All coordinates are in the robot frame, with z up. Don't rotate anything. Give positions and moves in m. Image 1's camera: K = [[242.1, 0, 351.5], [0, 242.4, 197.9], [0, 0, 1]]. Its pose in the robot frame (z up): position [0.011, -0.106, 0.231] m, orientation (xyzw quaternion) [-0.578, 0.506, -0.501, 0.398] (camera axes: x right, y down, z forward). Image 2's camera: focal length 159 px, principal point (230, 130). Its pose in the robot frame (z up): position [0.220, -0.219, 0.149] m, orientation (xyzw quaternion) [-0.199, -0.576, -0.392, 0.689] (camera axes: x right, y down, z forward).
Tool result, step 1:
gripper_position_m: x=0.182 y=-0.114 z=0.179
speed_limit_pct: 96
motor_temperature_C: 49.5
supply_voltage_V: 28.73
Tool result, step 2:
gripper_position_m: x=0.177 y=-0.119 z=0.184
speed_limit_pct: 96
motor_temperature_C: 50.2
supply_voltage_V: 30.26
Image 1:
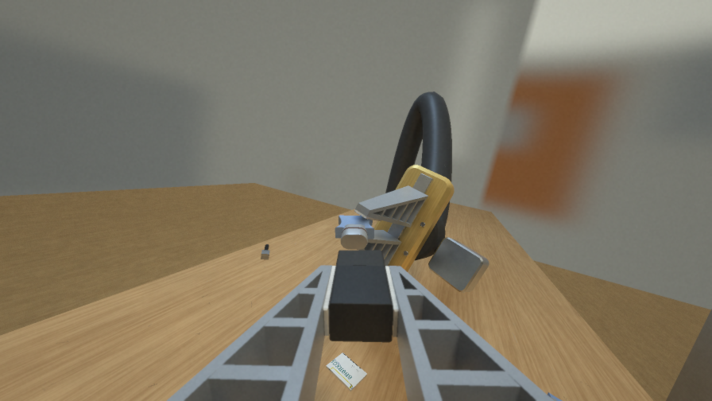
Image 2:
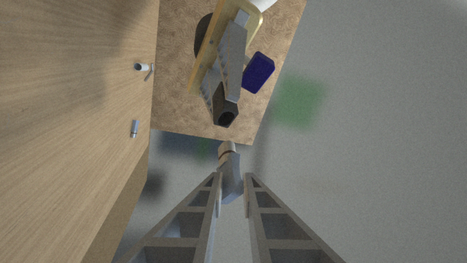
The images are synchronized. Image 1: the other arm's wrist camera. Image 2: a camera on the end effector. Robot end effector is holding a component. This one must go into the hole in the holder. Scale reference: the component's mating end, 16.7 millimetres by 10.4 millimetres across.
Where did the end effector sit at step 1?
x=0.182 y=-0.114 z=0.179
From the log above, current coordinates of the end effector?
x=0.177 y=-0.119 z=0.184
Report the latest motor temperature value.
50.2 C
